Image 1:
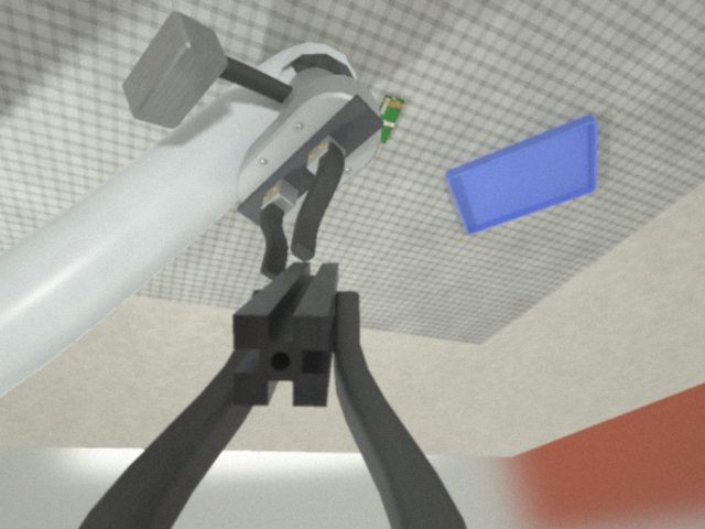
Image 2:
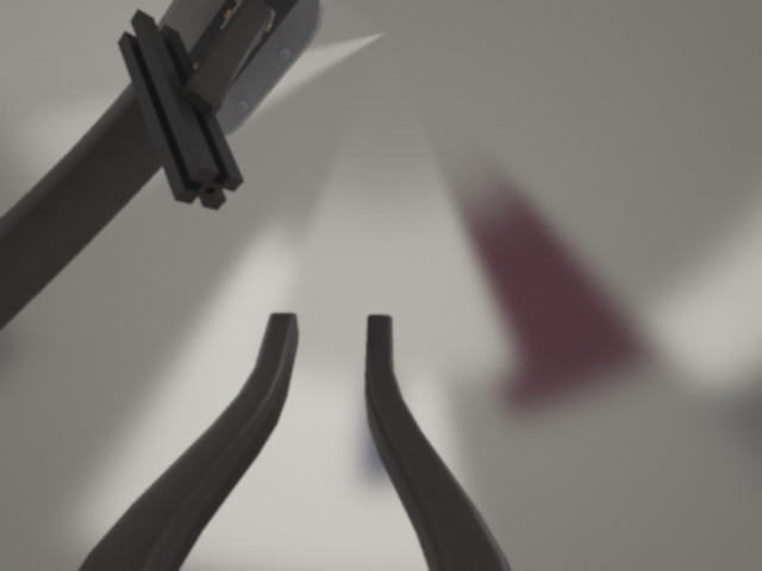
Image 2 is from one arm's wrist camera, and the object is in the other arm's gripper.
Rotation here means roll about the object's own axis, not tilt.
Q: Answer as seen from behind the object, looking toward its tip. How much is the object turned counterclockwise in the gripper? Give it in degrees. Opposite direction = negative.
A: 0.0
